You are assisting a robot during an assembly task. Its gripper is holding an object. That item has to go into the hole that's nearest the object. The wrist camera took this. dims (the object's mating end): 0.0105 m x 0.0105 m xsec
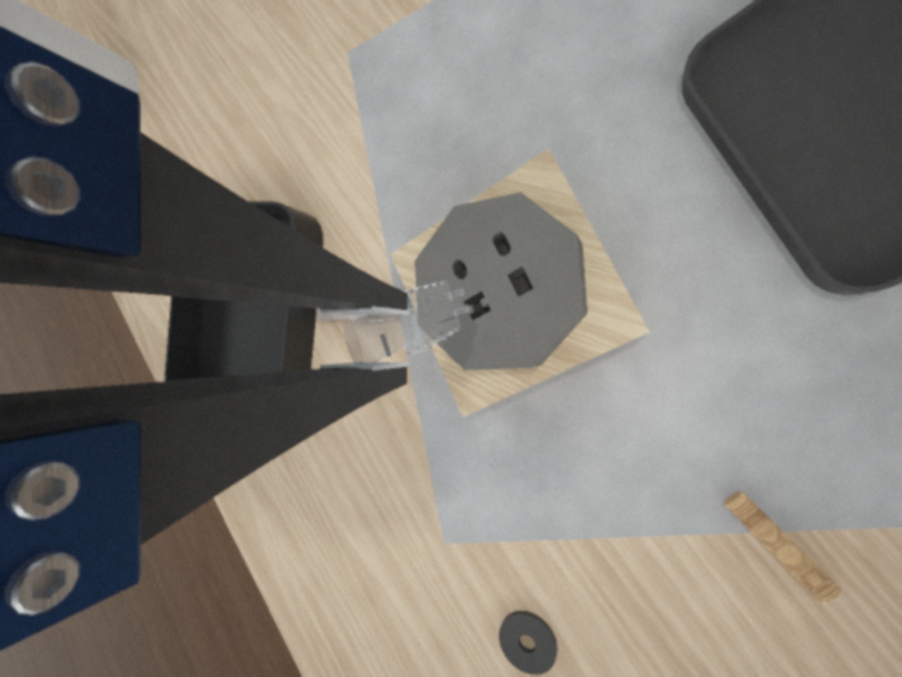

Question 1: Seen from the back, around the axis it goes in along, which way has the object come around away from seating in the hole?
Clockwise

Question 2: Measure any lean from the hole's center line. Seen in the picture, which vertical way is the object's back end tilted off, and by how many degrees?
Down, 11°

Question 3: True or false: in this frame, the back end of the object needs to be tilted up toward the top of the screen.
True

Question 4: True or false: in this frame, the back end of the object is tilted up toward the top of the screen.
False

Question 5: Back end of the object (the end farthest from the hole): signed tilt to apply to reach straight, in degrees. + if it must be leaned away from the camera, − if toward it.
7°

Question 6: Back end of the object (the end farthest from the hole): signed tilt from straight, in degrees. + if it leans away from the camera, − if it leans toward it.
-7°

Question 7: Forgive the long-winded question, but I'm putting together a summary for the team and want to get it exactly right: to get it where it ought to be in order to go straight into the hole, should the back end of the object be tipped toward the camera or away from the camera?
Away

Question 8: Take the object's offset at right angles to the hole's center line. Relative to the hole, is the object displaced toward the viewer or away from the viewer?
Toward the viewer

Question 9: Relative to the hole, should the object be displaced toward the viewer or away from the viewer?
Away from the viewer

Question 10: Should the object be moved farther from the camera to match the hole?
Yes

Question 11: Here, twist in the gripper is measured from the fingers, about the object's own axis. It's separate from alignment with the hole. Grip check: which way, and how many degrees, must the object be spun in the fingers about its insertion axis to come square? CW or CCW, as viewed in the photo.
CW 14°

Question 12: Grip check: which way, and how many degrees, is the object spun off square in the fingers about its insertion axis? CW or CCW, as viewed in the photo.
CCW 14°
